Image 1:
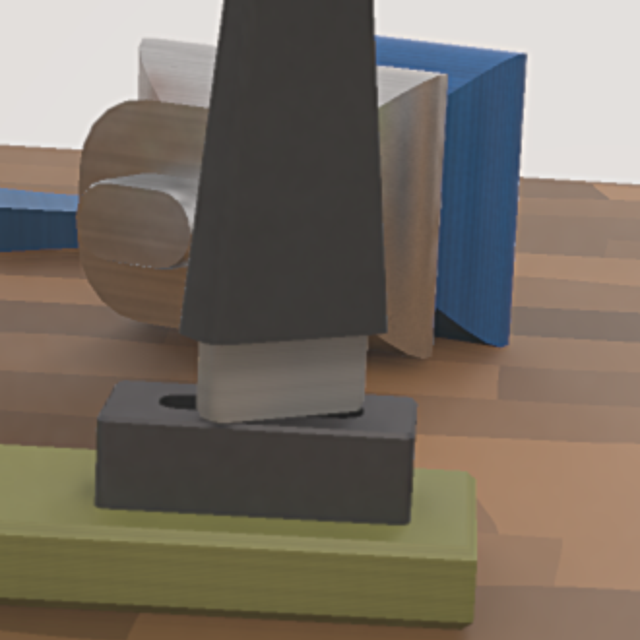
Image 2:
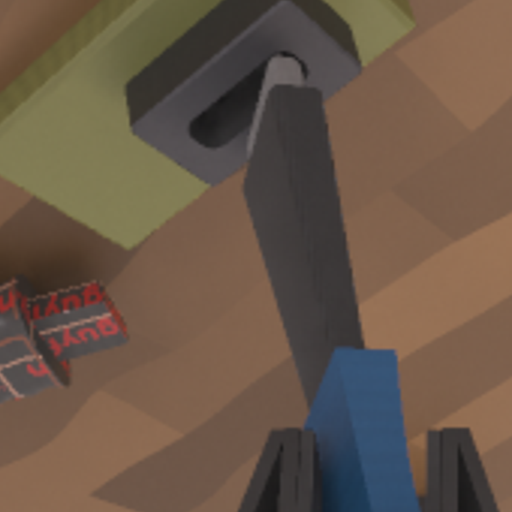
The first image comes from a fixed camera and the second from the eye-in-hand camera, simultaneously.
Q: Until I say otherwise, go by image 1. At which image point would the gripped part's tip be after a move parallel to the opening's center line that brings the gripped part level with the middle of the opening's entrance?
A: (281, 413)
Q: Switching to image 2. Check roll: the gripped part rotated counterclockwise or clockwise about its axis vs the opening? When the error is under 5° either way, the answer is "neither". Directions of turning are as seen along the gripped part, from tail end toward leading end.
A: counterclockwise
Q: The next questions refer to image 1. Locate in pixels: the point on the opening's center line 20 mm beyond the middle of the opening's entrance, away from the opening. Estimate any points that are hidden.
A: (271, 180)
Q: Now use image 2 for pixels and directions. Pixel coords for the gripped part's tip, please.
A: (271, 104)
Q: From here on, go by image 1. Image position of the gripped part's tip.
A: (281, 412)
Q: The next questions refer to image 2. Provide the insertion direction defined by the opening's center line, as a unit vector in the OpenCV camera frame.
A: [-0.23, -0.85, 0.48]
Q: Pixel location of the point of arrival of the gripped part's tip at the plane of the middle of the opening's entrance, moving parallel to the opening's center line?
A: (271, 104)
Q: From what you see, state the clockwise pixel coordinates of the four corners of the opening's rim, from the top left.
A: (180, 130), (283, 45), (315, 72), (213, 154)
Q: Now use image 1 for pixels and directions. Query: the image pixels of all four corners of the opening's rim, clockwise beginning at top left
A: (162, 392), (365, 404), (363, 419), (155, 407)
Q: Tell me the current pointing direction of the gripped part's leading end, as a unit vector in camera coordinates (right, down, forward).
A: [-0.07, 0.97, 0.25]
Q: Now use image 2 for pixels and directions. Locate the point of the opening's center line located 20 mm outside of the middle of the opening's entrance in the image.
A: (272, 217)
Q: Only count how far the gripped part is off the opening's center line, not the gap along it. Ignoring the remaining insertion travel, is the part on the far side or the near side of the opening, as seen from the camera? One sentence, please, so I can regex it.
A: It is on the far side.
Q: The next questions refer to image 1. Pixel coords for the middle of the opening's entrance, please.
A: (261, 406)
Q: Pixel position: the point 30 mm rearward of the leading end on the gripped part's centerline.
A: (296, 67)
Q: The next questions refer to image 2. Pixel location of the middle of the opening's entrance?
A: (247, 101)
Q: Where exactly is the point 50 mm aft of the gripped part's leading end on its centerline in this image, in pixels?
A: (346, 422)
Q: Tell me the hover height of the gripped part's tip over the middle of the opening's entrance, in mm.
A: 0 mm
